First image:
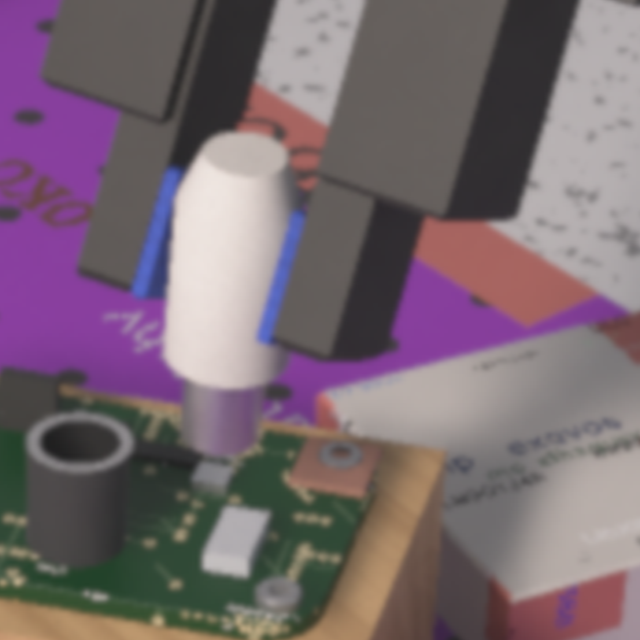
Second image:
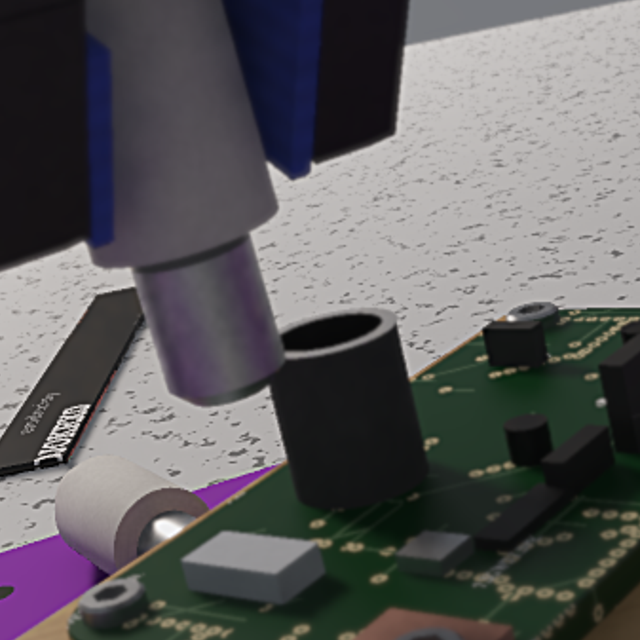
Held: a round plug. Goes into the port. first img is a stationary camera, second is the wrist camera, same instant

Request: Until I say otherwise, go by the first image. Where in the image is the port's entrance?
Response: [79, 442]

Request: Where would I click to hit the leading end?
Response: [219, 441]

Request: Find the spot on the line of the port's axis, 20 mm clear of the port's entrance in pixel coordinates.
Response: [84, 310]

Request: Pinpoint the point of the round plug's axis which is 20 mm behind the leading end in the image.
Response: [231, 312]

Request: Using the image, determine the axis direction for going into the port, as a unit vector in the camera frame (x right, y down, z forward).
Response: [-0.12, 0.87, 0.47]

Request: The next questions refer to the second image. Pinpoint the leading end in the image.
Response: [231, 389]

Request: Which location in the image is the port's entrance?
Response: [326, 332]

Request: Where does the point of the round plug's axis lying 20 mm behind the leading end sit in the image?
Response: [164, 164]

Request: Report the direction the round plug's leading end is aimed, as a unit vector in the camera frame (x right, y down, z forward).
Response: [0.28, 0.93, 0.25]

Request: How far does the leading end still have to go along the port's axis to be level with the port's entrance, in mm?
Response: 1 mm

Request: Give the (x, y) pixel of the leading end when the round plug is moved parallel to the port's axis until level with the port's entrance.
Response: [235, 405]

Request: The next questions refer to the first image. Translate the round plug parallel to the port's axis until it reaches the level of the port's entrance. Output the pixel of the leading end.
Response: [218, 451]

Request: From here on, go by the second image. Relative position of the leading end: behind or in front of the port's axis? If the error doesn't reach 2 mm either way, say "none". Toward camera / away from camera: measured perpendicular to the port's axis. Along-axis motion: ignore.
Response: in front

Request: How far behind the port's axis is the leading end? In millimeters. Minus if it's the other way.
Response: -15

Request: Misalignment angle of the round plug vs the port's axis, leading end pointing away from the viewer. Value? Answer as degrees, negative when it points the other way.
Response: 1

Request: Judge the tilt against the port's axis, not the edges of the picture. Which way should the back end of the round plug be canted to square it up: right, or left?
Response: It should be canted right.

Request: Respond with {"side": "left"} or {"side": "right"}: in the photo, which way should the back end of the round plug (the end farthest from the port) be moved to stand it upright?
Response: {"side": "right"}

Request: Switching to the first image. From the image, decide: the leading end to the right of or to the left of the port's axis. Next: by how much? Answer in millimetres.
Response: 18 mm right
